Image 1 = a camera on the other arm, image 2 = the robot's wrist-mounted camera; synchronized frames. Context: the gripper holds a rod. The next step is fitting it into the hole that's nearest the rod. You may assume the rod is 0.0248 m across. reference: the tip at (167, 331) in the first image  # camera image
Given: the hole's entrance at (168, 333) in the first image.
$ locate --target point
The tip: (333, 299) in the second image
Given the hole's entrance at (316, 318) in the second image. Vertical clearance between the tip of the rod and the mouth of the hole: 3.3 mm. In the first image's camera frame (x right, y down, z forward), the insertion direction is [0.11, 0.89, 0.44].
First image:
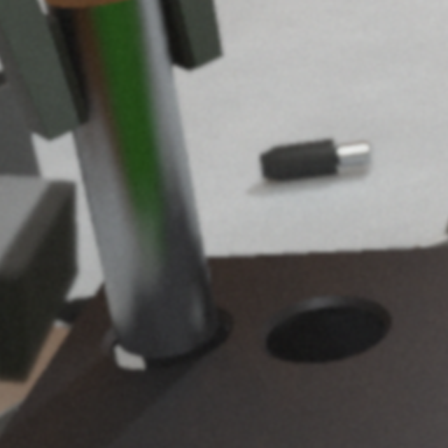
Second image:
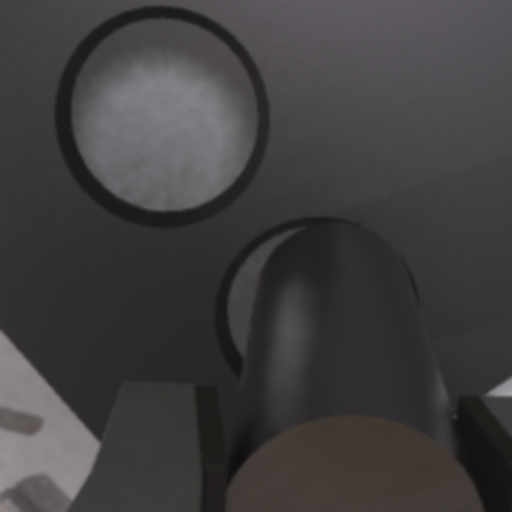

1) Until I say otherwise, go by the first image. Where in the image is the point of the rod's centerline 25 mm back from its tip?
(149, 239)
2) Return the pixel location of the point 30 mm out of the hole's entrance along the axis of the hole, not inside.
(145, 224)
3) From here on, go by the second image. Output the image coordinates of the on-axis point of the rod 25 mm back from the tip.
(336, 346)
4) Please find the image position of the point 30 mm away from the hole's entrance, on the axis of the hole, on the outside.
(317, 382)
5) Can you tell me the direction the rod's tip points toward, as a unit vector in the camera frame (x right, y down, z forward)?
[0.08, -0.38, 0.92]
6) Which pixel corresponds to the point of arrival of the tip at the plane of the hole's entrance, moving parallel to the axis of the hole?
(332, 294)
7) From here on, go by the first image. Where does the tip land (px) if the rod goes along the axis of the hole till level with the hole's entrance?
(170, 342)
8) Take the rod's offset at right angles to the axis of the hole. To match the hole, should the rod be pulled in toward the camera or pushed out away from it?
Pushed out
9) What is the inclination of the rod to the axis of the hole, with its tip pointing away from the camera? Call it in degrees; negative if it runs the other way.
1
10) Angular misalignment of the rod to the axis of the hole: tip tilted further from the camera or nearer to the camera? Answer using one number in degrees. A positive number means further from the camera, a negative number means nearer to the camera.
1
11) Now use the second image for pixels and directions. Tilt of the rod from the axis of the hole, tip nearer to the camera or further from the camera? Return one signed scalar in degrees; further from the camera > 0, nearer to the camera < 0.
1
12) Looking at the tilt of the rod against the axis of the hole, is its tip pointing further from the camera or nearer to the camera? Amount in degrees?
1° further
